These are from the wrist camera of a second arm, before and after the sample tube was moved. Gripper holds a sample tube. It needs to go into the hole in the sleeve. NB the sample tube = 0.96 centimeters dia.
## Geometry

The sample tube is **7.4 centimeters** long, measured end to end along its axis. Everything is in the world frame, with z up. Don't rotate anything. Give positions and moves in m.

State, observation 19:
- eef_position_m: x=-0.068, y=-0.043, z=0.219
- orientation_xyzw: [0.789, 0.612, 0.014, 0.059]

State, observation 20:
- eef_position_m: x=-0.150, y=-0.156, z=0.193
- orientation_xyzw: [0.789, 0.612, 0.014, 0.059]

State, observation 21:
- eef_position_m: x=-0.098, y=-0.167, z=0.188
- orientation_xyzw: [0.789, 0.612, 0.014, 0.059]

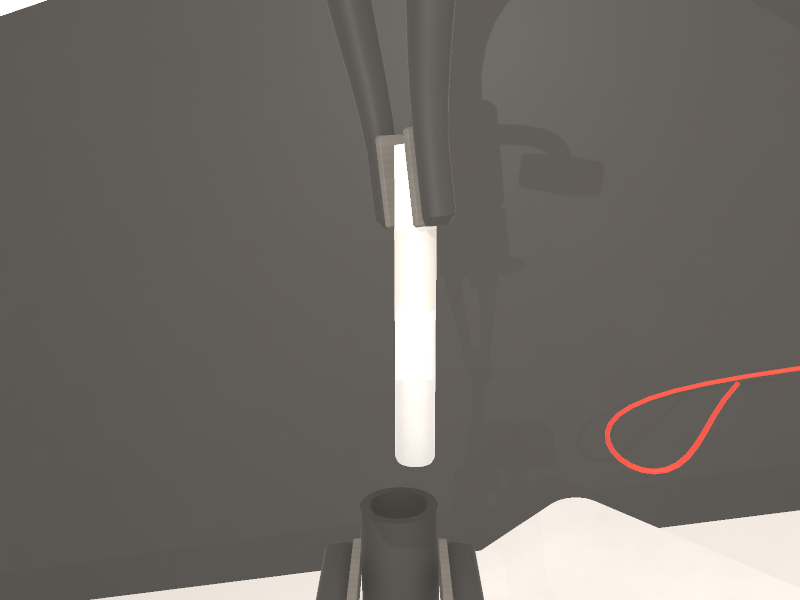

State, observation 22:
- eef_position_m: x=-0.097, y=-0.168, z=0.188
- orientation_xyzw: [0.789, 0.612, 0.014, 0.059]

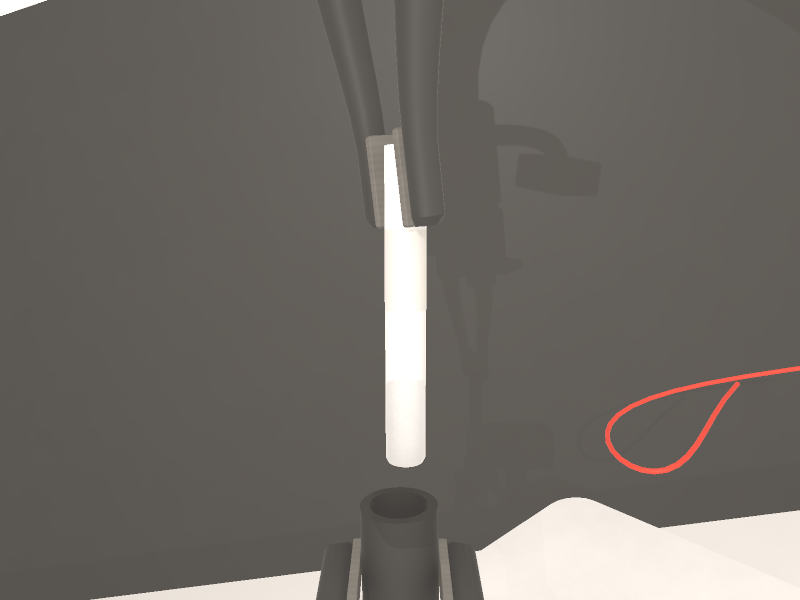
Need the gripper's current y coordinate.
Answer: -0.168 m
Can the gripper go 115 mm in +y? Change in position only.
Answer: x=0.000, y=0.115, z=0.000
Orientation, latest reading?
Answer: [0.789, 0.612, 0.014, 0.059]
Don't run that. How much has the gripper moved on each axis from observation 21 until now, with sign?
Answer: x=0.001, y=-0.001, z=0.000
